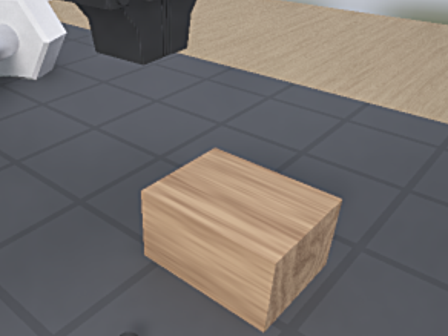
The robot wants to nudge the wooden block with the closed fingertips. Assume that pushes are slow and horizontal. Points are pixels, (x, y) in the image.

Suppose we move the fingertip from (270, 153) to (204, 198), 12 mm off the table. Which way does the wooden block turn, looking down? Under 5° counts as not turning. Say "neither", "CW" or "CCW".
CCW
